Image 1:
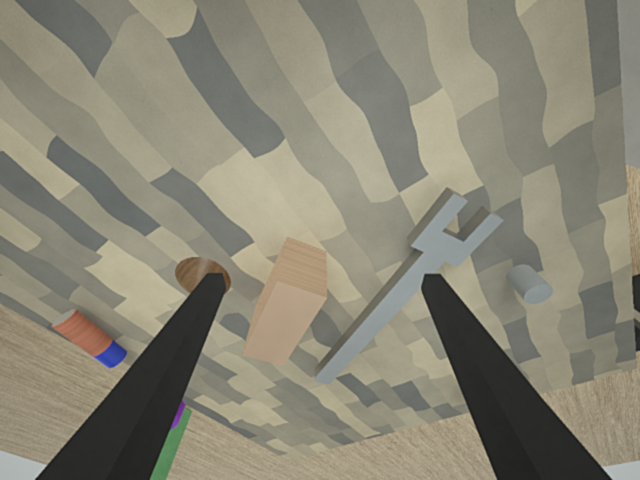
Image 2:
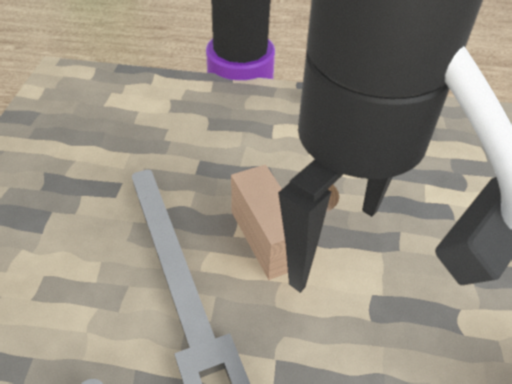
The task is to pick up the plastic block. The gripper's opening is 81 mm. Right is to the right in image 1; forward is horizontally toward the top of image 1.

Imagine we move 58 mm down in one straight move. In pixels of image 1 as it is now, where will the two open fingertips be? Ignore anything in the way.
(254, 214) and (391, 214)

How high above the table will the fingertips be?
39 mm

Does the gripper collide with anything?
No.

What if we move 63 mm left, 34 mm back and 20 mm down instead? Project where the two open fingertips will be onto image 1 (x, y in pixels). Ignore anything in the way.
(132, 301) and (280, 302)

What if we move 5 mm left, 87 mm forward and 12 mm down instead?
(155, 6) and (456, 4)

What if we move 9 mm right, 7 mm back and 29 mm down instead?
(262, 251) and (420, 251)

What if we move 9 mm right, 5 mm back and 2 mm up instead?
(247, 291) and (443, 291)

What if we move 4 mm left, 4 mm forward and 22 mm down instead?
(228, 241) and (399, 242)

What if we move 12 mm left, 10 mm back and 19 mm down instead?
(215, 268) and (380, 269)

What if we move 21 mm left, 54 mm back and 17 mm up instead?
(191, 391) and (364, 392)
